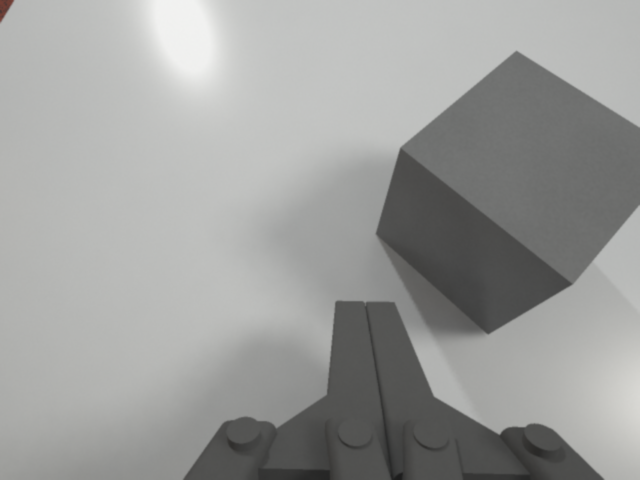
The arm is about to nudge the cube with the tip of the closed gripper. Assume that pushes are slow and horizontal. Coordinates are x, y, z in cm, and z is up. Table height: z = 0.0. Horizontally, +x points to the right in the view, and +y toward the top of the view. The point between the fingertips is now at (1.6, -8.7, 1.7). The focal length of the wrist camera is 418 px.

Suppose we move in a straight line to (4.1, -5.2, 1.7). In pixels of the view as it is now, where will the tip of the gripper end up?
(445, 210)

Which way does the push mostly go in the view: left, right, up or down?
up

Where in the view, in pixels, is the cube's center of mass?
(501, 201)

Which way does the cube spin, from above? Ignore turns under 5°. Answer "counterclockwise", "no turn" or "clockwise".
clockwise

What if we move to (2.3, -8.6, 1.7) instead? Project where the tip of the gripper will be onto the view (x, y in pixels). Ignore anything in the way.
(387, 336)

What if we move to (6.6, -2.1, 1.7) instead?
(515, 121)

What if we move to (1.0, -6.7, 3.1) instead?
(337, 236)

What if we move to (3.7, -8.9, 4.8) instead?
(503, 310)
